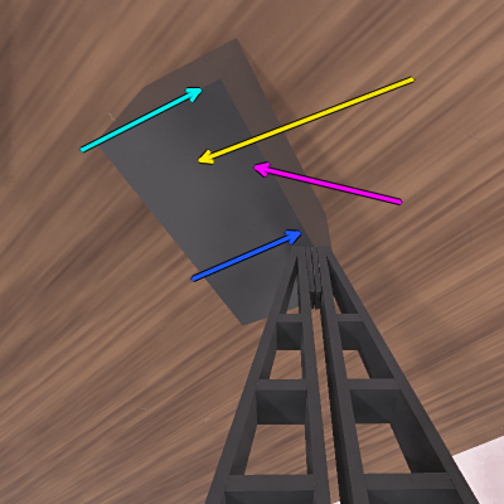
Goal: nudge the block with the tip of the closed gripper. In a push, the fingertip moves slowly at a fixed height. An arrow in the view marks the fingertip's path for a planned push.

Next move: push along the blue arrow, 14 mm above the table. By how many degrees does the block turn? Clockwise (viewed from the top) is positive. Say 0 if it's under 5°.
-39
